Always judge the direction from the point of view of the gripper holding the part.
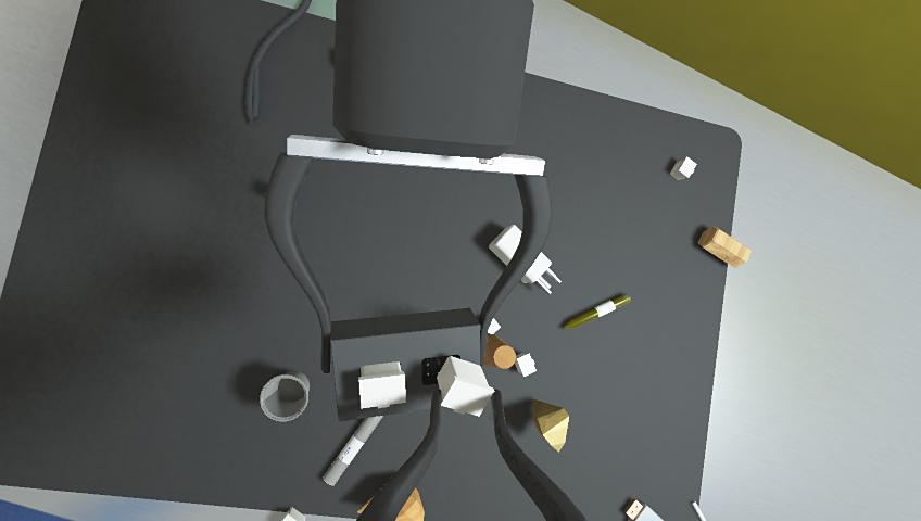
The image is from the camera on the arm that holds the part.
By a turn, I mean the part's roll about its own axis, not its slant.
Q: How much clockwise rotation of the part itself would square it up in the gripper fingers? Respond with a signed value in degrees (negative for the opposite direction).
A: -28

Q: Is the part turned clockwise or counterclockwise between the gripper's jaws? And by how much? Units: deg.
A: Clockwise, 28°

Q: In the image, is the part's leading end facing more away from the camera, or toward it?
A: Away
